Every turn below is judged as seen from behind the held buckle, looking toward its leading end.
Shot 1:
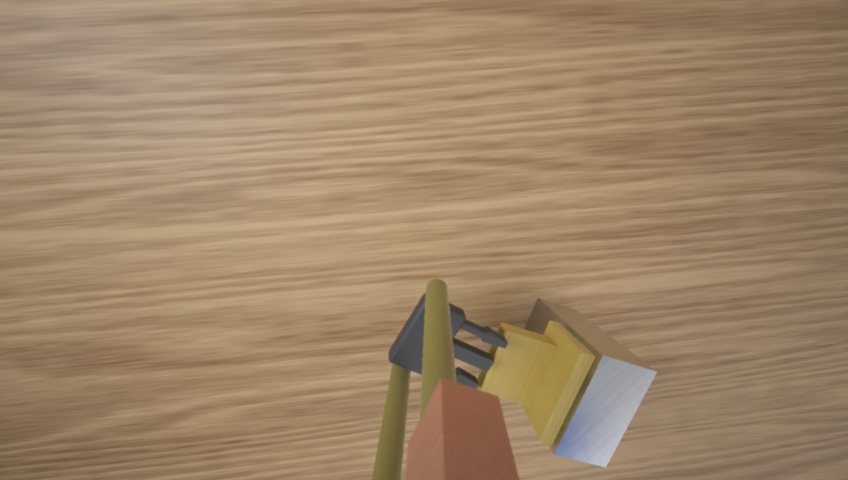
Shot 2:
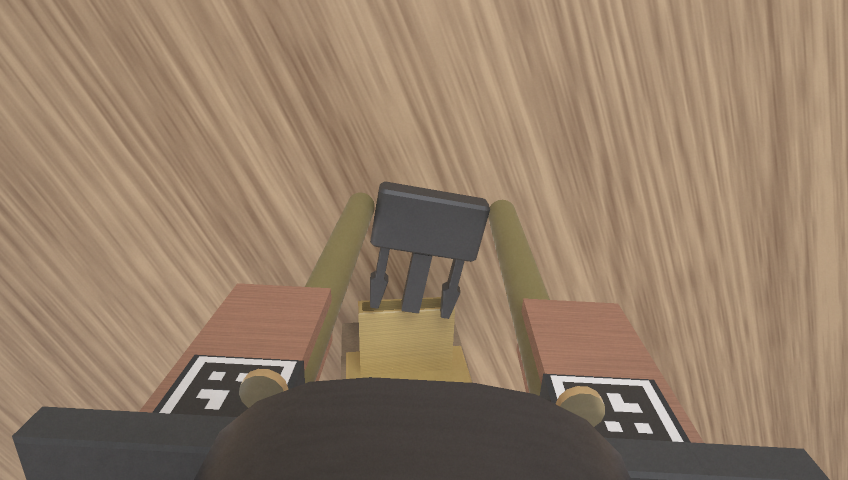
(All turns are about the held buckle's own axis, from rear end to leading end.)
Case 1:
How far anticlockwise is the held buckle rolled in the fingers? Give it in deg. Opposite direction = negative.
+3
